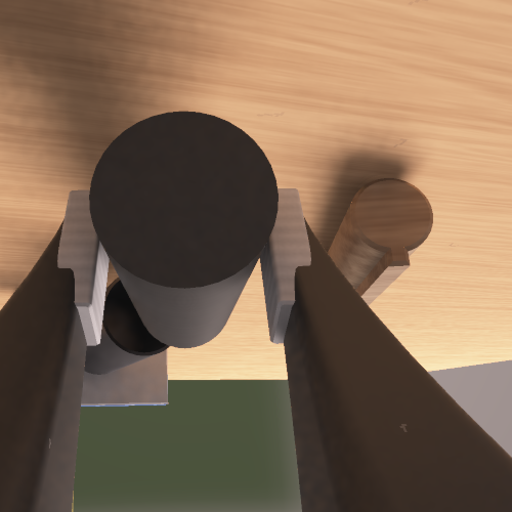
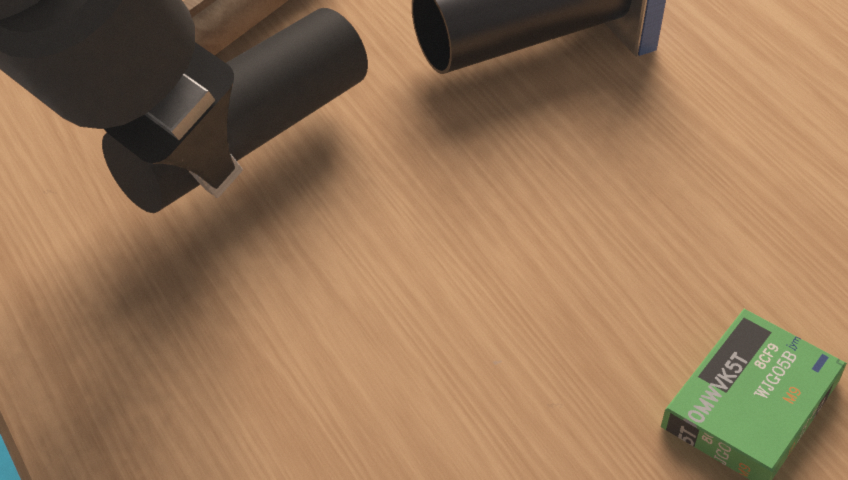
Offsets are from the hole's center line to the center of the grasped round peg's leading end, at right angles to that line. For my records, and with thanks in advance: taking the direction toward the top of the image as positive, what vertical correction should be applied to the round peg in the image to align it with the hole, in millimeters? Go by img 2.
-4 mm
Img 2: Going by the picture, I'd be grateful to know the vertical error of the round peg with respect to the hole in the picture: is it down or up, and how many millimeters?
Up, 4 mm
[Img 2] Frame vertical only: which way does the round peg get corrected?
Toward the bottom
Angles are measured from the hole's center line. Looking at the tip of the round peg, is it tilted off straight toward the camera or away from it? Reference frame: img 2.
Away
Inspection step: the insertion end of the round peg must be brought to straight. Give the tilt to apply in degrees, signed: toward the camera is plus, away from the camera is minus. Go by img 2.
17°
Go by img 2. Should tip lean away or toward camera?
toward
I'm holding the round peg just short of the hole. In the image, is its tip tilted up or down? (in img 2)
Up
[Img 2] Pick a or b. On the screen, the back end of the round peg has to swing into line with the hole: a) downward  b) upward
b
